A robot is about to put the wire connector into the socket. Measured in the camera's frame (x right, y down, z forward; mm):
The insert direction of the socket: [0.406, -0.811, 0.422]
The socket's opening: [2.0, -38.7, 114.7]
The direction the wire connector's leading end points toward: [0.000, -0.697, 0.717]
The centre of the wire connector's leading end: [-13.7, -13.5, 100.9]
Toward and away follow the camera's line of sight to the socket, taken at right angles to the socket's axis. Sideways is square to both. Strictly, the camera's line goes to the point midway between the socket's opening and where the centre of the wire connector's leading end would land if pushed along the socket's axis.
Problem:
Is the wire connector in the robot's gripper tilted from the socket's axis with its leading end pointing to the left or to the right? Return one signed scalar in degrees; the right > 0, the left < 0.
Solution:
-14

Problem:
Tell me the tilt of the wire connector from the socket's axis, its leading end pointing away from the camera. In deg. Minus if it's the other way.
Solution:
27

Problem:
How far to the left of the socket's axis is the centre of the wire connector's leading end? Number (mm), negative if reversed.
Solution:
2.8
